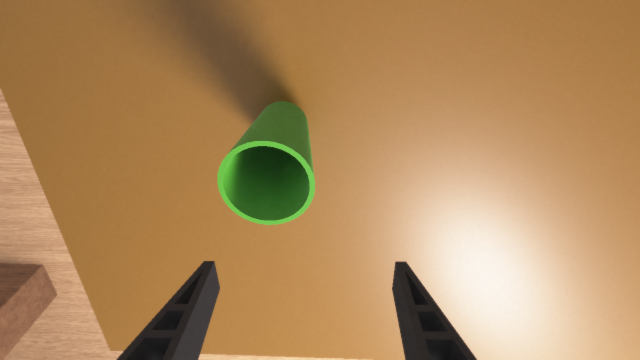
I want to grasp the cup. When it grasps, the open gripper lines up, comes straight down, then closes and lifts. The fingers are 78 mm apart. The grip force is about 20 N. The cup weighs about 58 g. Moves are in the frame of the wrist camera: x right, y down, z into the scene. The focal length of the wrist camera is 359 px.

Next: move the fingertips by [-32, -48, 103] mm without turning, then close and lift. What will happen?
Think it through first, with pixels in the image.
Open fingertips: [213, 171] and [319, 171]
Their height above the table: 77 mm
Way in: clear.
The fingers overlap it by 30 mm from their tips.
Width at the pads: 62 mm
Once gripped, the pads press on it head-on.
Weight: about 58 g
Center of mass: [276, 149], 6 mm horizontally from the middle of where it's gripped
The pads can hold that.
Answer: It's held firmly, and lifts cleanly.

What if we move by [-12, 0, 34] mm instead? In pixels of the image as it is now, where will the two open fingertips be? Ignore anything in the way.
[214, 258] and [358, 258]

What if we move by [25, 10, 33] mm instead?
[281, 277] and [428, 277]

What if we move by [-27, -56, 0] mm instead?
[156, 150] and [331, 149]

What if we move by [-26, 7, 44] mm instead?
[194, 266] and [332, 266]
